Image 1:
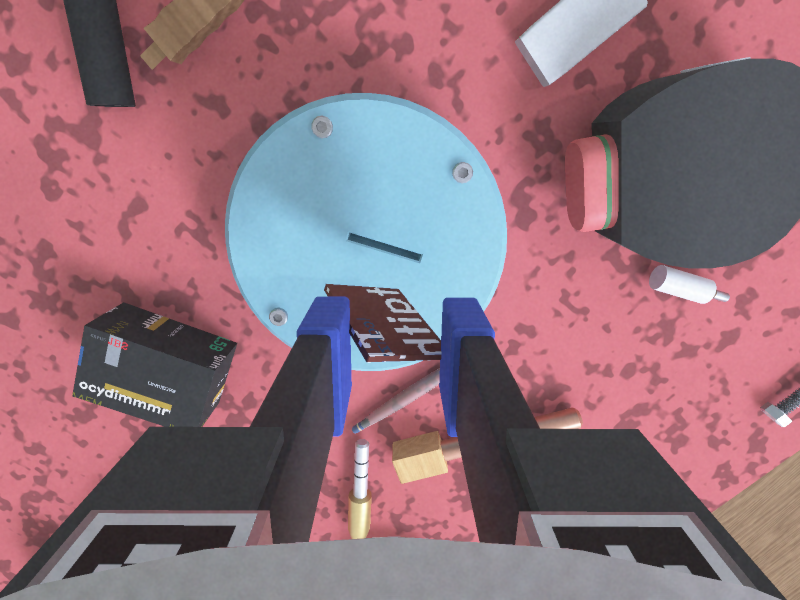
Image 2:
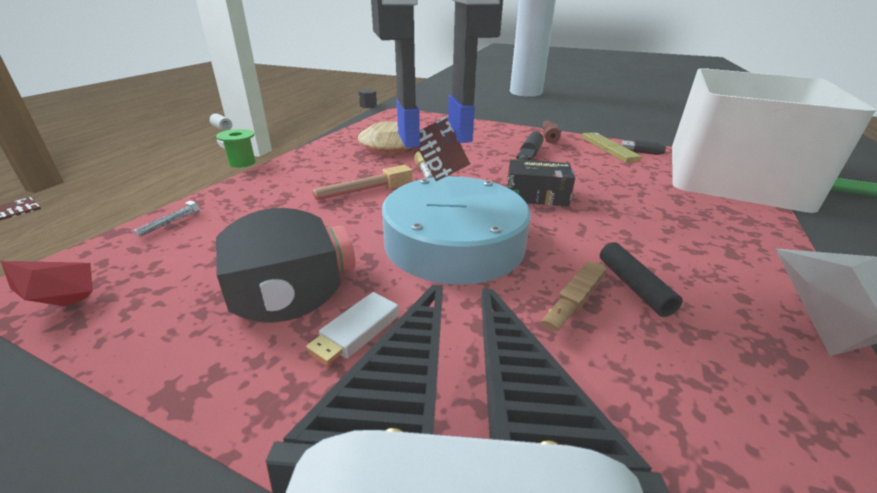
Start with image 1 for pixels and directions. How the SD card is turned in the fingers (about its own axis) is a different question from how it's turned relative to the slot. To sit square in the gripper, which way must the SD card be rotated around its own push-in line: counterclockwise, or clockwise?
It must be rotated counterclockwise, by 20.2 degrees.
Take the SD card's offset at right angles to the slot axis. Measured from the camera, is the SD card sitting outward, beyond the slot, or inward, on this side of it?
Outward
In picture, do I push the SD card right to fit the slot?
Yes
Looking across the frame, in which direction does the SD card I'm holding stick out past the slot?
To the left.
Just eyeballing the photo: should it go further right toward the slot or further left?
It should go further right.
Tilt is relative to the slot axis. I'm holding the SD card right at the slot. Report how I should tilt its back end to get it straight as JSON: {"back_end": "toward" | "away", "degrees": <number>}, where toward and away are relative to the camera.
{"back_end": "toward", "degrees": 9.2}
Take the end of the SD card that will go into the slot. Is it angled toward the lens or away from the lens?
Toward the lens
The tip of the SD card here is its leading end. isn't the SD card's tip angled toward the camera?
yes
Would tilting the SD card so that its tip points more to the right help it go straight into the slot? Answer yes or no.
yes
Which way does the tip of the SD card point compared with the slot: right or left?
Left
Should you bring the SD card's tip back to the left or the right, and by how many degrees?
The right, 29.4°
